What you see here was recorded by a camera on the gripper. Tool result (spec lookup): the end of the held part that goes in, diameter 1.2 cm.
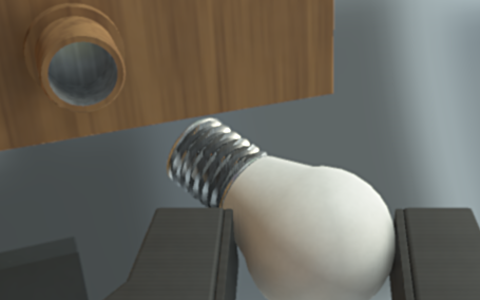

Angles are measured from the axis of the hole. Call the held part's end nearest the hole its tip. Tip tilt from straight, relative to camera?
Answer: 26.1° toward the camera.
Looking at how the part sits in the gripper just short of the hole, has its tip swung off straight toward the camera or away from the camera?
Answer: Its tip has swung 26.1° toward the camera.
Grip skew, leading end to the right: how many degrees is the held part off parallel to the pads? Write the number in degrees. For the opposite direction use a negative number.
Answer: -49.4
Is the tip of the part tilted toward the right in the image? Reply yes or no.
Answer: no
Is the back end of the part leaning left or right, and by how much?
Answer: Right, 21.8°
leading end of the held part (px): (193, 149)
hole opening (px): (83, 74)
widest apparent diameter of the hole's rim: 70 px
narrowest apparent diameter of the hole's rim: 64 px
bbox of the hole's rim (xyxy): [47, 41, 117, 105]
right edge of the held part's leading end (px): (219, 124)
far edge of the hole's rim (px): (98, 102)
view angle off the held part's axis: 59.1 degrees
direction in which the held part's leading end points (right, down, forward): [-0.76, -0.52, 0.38]
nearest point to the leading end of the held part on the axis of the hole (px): (118, 167)
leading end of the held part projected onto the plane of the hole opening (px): (141, 62)
